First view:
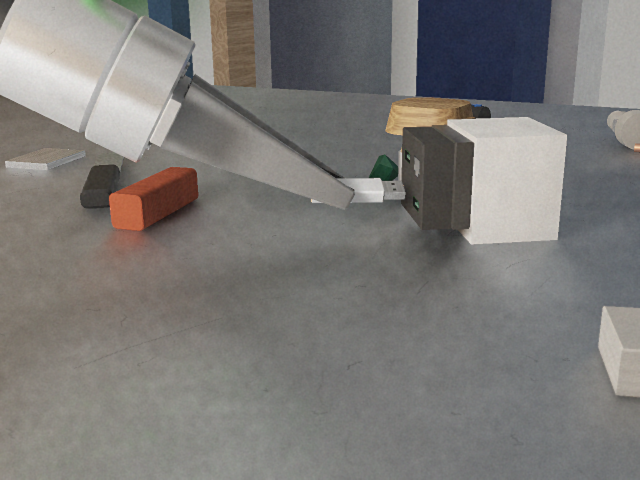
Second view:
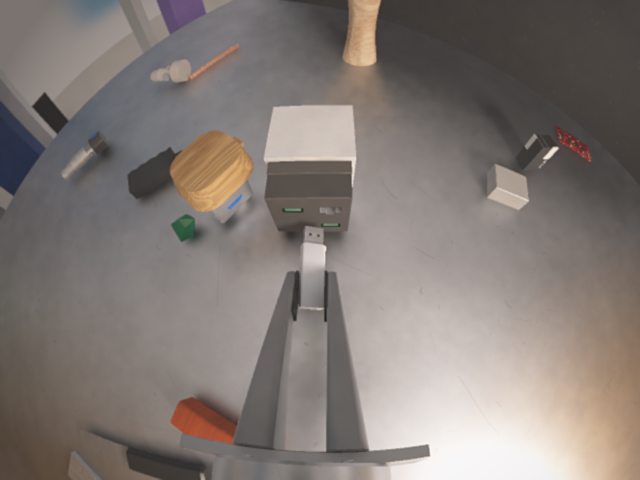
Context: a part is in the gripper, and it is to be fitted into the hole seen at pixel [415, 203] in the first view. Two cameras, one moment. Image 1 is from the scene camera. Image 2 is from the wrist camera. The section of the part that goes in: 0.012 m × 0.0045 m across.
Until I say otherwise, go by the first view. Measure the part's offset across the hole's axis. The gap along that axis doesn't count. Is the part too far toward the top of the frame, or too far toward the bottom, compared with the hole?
Too far toward the top

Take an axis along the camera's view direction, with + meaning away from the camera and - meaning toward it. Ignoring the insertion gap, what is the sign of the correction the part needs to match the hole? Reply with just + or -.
-
